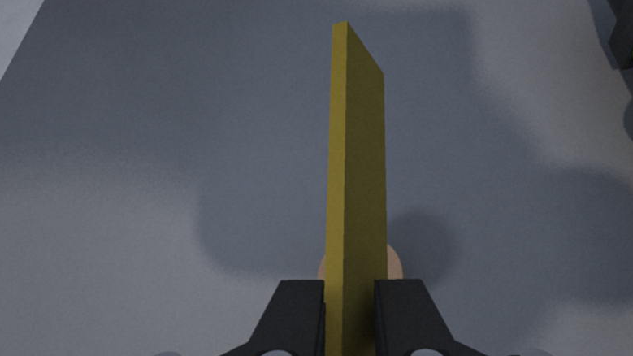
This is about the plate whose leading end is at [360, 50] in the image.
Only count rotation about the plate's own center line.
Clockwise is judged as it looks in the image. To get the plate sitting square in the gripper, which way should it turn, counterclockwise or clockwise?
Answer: clockwise
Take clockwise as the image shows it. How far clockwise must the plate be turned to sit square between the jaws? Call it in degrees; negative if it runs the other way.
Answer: 24
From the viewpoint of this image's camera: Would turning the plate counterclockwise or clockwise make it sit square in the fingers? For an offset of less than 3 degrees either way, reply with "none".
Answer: clockwise
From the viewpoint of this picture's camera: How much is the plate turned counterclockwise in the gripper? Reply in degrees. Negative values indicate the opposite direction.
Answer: 24
